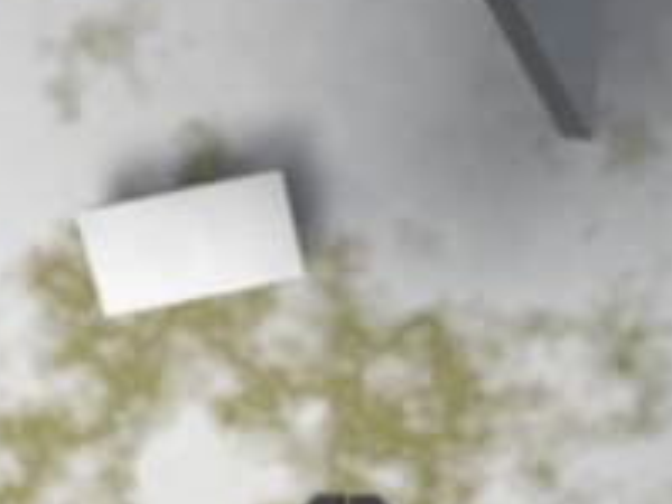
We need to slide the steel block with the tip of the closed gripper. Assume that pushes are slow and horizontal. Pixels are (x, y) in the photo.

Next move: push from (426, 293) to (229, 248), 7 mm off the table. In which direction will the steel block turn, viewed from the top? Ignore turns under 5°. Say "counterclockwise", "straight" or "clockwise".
straight
